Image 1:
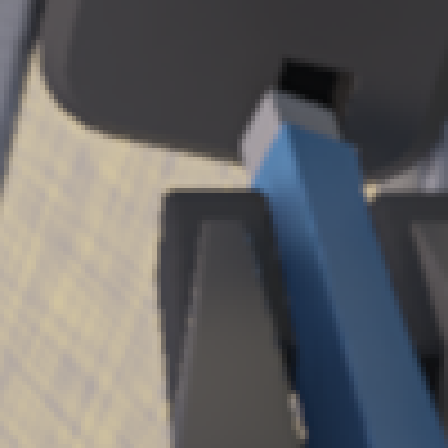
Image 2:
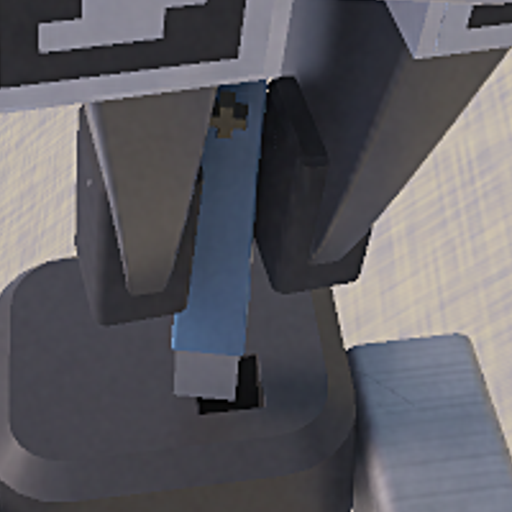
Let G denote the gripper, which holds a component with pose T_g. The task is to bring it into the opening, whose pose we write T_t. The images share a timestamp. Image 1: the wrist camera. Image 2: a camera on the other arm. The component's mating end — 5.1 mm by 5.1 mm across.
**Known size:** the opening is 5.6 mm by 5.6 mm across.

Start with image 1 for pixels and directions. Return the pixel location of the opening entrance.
[311, 98]
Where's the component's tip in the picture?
[285, 126]
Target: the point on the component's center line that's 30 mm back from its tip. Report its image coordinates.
[352, 369]
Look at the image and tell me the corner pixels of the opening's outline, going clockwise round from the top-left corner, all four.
[285, 58], [357, 74], [337, 138], [266, 122]
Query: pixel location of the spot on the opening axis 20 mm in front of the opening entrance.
[325, 235]
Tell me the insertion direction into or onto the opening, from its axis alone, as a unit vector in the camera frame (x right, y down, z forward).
[0.07, -0.42, 0.90]
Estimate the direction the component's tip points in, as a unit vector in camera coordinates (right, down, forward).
[-0.03, -0.44, 0.90]
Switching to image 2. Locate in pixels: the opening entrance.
[228, 383]
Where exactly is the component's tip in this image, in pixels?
[206, 374]
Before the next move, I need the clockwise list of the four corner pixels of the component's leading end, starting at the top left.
[179, 347], [239, 353], [234, 401], [173, 395]
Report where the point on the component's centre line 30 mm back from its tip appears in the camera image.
[228, 103]
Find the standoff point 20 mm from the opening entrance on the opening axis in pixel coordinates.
[217, 221]
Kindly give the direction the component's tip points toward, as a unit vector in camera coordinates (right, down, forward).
[-0.08, 0.78, 0.63]
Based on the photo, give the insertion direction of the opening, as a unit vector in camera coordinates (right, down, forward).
[0.03, 0.77, 0.64]
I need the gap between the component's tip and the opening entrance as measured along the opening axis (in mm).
3.1 mm
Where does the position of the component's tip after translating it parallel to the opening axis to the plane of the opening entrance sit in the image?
[208, 397]
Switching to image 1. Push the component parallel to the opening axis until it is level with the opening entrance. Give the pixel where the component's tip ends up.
[284, 107]
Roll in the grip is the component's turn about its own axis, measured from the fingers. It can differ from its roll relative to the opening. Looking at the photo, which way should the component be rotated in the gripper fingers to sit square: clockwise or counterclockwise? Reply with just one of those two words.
counterclockwise
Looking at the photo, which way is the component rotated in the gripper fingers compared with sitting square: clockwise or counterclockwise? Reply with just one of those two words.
clockwise
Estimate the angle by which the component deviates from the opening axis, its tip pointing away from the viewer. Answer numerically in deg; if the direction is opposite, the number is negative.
-2
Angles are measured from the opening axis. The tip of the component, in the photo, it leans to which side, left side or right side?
left
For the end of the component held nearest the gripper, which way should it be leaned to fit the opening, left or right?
left
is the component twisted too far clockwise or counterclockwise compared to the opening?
clockwise
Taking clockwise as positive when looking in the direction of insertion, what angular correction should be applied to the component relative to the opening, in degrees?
-11°
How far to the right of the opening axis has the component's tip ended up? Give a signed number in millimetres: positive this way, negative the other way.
-2.1
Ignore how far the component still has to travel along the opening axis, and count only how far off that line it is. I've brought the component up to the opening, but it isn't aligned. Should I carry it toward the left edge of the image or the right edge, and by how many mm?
The right edge, 2.1 mm
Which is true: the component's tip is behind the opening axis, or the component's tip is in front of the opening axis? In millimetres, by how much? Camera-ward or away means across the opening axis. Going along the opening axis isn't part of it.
Behind, 0.6 mm
